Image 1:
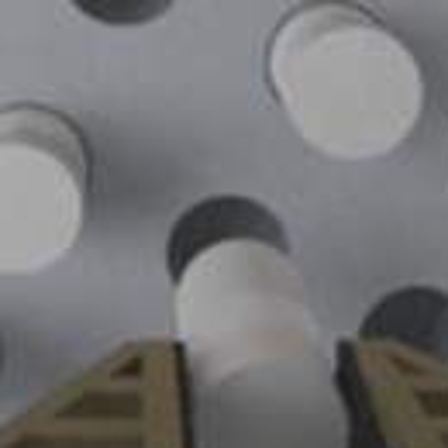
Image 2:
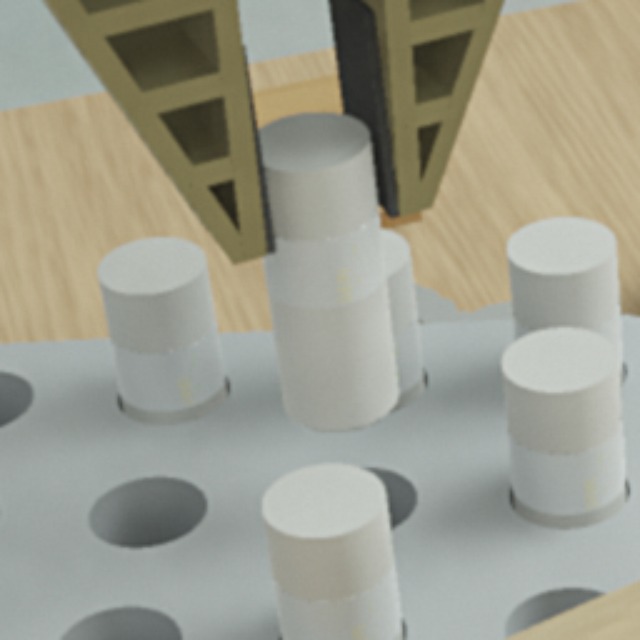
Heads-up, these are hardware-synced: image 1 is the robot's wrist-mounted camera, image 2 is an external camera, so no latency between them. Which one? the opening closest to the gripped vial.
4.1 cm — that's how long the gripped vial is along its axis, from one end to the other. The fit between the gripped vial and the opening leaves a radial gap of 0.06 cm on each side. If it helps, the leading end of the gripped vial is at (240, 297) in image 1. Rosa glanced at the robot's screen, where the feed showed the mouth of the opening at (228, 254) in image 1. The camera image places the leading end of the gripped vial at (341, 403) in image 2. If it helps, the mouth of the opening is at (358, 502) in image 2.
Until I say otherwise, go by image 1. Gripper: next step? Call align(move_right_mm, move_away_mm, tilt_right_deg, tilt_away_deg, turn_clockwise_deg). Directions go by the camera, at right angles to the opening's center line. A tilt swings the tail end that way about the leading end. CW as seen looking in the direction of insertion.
align(-0.3, -0.3, 0, 0, 0)
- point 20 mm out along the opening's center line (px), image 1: (238, 304)
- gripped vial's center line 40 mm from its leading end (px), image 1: (268, 432)
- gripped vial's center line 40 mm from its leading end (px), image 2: (309, 147)
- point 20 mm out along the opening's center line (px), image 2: (342, 385)
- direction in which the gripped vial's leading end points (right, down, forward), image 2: [0.06, 0.81, 0.59]
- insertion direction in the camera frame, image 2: [0.06, 0.81, 0.59]
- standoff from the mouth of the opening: 17 mm
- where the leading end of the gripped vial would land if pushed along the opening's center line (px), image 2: (354, 502)
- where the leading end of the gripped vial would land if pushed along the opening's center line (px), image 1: (231, 256)
